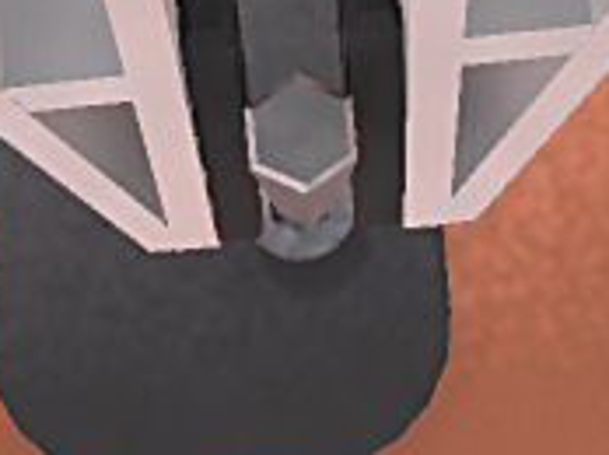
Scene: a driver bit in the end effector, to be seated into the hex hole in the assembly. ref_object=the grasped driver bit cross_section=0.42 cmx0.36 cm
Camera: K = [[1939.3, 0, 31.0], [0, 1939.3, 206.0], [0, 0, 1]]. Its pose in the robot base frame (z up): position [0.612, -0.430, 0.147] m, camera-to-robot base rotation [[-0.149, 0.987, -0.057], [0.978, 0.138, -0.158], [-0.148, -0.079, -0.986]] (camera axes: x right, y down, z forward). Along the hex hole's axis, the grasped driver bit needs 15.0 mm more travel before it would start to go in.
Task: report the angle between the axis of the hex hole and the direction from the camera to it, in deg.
4.7 deg

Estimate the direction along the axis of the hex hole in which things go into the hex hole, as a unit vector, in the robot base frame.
[0.00, 0.00, -1.00]

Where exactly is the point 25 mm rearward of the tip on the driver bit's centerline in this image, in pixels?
(303, 175)

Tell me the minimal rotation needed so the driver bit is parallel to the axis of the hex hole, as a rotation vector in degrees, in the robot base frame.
[1, -3, 0]

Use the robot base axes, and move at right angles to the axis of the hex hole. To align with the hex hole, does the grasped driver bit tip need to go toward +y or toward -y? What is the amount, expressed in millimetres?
-y, 1 mm

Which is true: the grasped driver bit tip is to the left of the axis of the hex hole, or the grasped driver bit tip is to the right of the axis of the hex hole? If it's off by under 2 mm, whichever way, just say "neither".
neither

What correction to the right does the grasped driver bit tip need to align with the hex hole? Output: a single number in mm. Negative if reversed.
-1

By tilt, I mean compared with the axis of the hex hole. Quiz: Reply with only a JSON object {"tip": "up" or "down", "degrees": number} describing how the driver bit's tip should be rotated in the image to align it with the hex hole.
{"tip": "down", "degrees": 2.9}

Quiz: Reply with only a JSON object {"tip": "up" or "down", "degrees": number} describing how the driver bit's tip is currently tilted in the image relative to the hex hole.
{"tip": "up", "degrees": 2.9}

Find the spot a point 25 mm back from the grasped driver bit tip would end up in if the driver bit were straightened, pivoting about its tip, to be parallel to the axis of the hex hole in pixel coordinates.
(300, 151)

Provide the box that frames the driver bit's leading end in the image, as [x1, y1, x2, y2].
[275, 162, 335, 224]

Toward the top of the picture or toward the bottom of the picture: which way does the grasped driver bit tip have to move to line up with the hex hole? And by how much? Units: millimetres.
up, 1 mm

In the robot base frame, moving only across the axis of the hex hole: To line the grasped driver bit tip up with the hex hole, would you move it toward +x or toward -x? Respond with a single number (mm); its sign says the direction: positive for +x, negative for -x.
-1

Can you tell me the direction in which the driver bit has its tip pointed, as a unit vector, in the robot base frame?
[-0.05, -0.01, -1.00]

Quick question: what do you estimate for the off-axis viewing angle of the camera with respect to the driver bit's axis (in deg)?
2.1 deg

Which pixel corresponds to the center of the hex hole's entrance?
(299, 201)

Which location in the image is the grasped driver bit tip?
(305, 193)

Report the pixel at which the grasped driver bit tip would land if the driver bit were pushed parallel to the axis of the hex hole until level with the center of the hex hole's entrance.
(306, 211)

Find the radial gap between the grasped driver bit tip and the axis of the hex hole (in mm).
1 mm

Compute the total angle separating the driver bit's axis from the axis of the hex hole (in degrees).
2.9 deg
